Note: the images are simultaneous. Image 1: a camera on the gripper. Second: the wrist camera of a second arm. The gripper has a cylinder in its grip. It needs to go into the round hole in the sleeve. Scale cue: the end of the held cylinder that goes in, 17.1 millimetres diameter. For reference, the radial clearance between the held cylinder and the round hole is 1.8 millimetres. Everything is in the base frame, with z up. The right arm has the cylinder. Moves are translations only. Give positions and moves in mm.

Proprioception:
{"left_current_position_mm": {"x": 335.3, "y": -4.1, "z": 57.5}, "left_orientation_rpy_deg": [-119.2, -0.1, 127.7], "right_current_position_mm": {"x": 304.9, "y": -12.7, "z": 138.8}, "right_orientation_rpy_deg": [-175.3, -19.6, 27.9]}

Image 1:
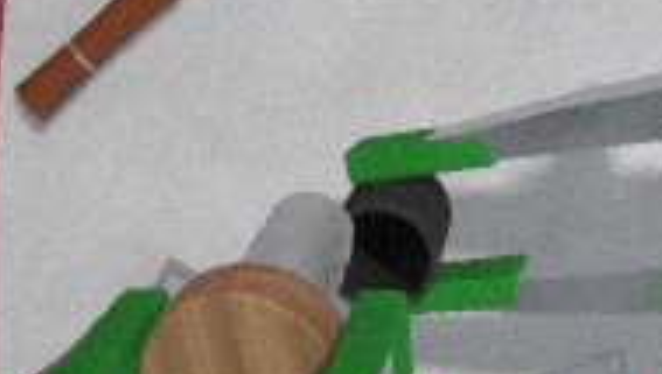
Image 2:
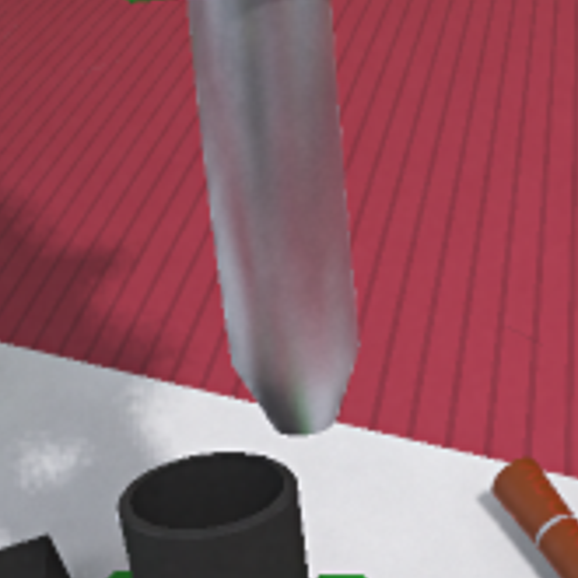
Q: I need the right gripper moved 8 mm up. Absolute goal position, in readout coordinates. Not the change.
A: {"x": 304.9, "y": -12.7, "z": 146.8}
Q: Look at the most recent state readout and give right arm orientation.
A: [-175.3, -19.6, 27.9]
